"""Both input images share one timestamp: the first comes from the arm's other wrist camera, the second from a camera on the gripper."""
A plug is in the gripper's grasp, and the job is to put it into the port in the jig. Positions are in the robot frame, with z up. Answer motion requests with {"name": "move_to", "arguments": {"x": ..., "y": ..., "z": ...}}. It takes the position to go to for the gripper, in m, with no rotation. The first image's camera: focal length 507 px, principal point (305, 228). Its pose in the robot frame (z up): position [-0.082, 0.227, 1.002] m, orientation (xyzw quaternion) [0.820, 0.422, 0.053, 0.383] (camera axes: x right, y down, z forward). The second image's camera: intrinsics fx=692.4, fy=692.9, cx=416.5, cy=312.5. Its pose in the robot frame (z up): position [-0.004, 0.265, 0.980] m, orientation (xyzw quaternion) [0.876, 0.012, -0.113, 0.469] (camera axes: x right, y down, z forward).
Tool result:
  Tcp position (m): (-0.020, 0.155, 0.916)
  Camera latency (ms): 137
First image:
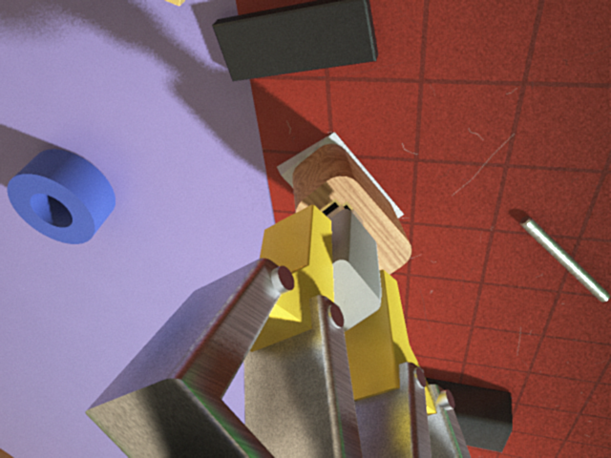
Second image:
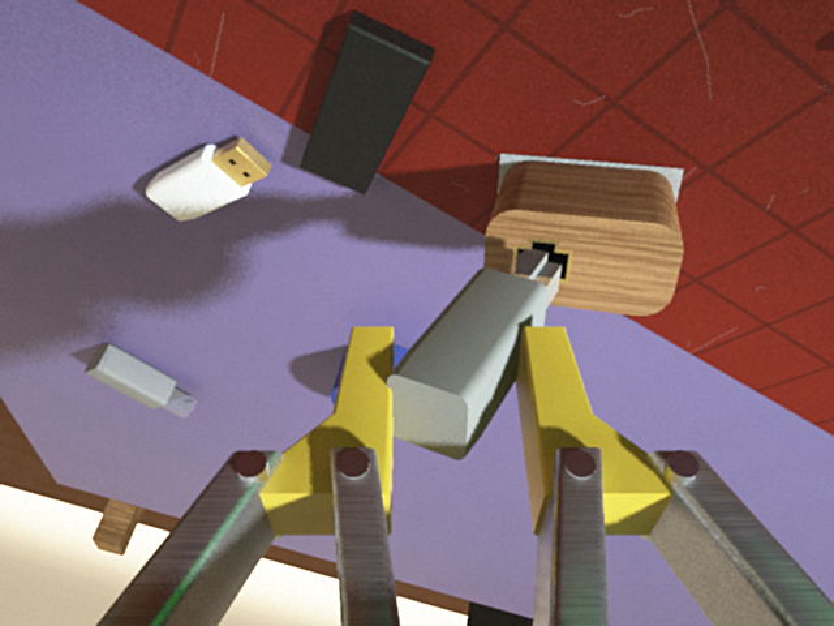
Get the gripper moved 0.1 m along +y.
{"name": "move_to", "arguments": {"x": -0.020, "y": 0.255, "z": 0.916}}
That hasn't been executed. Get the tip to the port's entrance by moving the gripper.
{"name": "move_to", "arguments": {"x": -0.019, "y": 0.150, "z": 0.910}}
